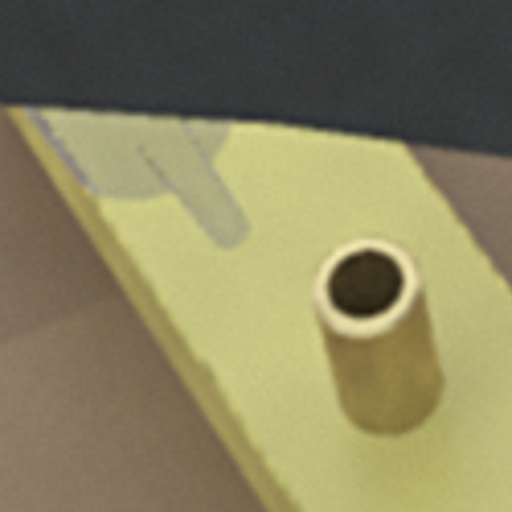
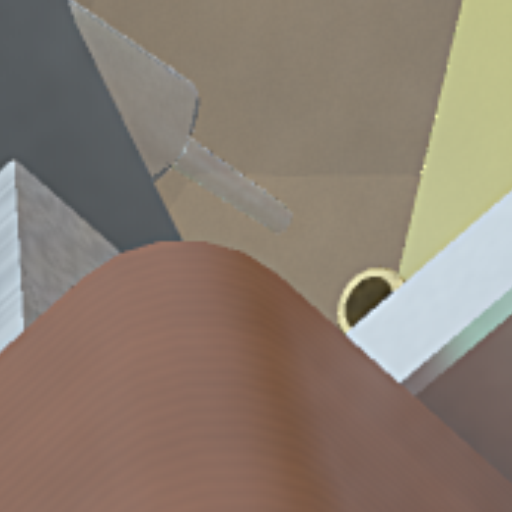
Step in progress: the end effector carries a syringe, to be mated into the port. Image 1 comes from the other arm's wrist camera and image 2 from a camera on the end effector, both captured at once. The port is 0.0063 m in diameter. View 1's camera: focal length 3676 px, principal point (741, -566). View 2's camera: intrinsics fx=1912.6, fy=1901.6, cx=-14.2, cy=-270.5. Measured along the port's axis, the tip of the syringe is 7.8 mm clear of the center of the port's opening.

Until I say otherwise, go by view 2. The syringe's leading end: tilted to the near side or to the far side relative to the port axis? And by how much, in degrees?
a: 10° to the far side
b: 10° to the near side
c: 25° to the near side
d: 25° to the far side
b

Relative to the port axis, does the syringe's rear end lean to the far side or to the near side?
Far side

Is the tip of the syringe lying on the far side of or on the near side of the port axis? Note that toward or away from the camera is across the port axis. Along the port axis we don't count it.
Far side

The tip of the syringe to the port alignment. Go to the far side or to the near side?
Near side

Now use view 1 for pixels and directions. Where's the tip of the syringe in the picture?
(230, 230)

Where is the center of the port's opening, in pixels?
(365, 283)

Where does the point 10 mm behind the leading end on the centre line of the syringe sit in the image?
(187, 170)

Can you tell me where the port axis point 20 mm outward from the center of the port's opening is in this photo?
(332, 147)

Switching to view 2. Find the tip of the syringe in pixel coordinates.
(282, 220)

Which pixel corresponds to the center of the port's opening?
(368, 303)

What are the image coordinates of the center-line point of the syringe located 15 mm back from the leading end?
(180, 152)

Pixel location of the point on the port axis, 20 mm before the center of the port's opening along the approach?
(251, 217)

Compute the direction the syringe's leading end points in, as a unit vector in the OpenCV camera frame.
[0.77, 0.57, 0.29]

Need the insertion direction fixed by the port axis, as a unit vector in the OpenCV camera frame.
[0.68, 0.58, 0.45]

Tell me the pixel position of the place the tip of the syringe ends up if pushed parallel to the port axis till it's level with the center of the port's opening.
(325, 253)

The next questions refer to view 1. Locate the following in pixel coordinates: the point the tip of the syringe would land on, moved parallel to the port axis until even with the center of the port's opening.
(245, 282)
